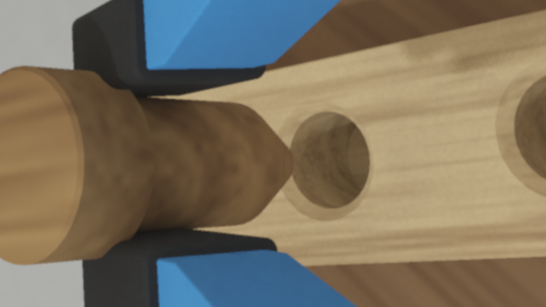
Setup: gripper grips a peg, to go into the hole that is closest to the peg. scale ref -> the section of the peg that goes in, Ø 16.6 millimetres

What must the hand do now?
Swing the peg's tail end 2 degrees toward the bottom of the picture, pivoting on its tip. Shift the peg 14 mm to the far side. Then push it straight in.
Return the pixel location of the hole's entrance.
[321, 160]
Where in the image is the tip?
[275, 163]
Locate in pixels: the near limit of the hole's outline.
[363, 157]
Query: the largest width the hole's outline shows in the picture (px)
98 px
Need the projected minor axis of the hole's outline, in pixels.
80 px
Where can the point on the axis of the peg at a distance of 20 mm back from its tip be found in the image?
[178, 163]
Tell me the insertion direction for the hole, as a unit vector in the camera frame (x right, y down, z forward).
[0.73, 0.03, 0.68]
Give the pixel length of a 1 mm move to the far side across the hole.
4.8
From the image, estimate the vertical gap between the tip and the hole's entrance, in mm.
30 mm
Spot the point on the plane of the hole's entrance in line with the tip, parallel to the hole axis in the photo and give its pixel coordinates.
[391, 156]
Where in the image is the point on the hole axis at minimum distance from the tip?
[204, 167]
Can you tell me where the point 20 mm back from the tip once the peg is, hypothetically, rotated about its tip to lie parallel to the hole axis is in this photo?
[177, 169]
